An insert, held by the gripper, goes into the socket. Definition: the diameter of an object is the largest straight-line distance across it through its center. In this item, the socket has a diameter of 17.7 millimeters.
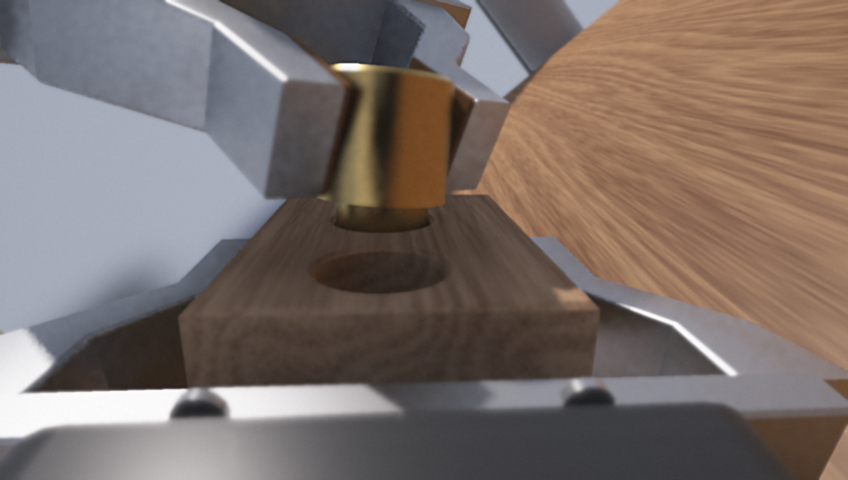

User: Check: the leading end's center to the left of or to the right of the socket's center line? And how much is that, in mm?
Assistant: 0.2 mm left
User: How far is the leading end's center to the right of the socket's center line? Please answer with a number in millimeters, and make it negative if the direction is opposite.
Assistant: -0.2
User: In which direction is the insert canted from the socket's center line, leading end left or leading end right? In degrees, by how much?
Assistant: 4° left
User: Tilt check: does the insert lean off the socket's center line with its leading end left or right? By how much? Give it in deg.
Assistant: 4° left
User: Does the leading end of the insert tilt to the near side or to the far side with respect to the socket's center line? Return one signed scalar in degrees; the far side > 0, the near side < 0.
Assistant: -5
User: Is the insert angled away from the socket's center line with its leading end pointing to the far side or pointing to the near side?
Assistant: Near side
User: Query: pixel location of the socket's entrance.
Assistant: [381, 266]
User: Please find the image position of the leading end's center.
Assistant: [379, 197]
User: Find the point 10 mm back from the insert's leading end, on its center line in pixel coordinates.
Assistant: [384, 118]
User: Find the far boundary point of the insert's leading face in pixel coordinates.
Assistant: [378, 190]
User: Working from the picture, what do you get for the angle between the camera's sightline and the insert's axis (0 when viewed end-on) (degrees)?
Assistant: 83
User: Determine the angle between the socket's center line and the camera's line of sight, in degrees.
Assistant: 70
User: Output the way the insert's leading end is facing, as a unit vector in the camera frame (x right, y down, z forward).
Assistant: [-0.08, 0.98, 0.20]
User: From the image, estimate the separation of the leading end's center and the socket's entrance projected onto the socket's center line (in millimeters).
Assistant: 9.5
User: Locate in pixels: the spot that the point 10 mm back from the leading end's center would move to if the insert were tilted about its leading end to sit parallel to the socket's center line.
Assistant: [378, 117]
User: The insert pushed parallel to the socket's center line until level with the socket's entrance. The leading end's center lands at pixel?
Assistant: [379, 266]
